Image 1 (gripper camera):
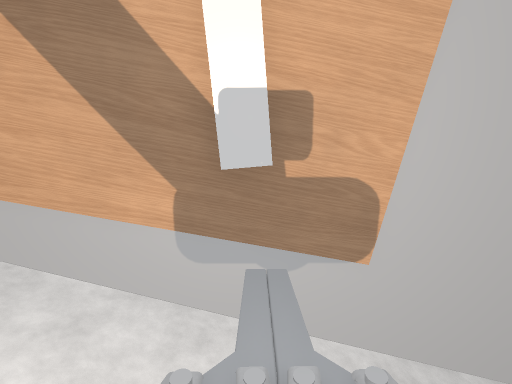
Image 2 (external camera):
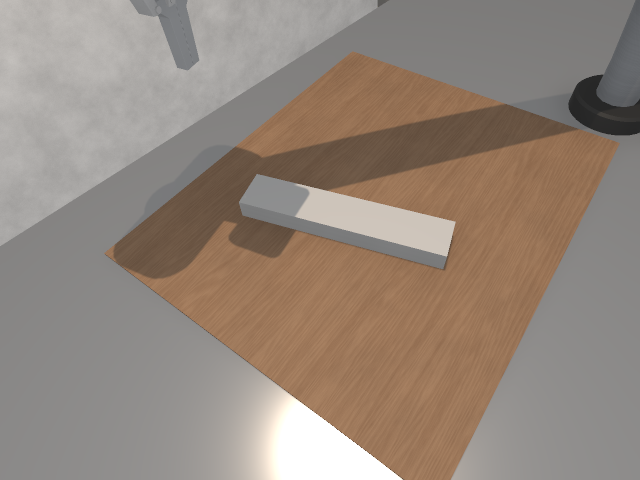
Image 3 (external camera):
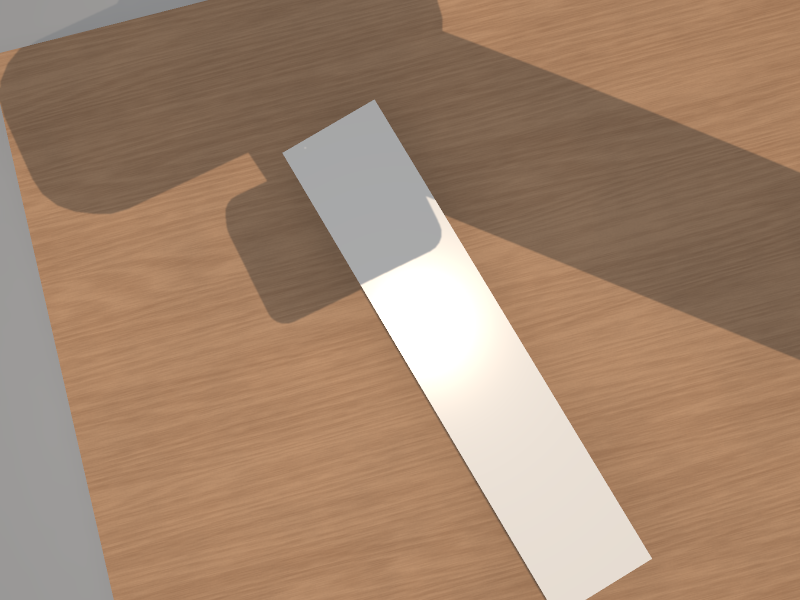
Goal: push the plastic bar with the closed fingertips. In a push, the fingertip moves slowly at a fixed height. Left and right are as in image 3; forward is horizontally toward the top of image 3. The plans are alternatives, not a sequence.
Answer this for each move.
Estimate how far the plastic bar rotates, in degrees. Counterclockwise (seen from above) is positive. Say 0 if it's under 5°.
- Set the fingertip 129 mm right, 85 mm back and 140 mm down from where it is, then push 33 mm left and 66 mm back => -15
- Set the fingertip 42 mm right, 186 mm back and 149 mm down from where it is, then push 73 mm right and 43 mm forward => 23
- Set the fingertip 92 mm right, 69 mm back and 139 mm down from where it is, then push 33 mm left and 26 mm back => 15
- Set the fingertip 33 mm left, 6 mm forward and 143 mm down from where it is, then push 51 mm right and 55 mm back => 0
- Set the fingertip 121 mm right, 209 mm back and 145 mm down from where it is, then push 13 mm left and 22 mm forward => 0
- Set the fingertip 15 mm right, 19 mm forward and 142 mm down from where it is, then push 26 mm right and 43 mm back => 0
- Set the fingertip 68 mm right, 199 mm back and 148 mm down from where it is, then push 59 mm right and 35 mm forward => 20
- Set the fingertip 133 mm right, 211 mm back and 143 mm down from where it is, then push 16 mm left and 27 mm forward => 0
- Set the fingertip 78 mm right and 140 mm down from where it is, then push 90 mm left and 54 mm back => 30
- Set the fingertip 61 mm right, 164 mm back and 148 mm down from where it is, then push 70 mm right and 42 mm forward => 35
